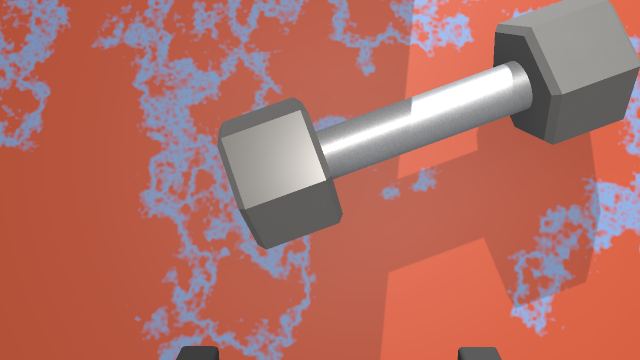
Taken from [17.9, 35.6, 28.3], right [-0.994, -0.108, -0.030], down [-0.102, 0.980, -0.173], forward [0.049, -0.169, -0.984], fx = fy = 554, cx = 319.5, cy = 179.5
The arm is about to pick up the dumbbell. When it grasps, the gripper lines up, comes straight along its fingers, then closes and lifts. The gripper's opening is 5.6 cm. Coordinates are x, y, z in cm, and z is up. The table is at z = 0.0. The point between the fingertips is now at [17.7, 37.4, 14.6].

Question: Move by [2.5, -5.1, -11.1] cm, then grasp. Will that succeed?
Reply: No
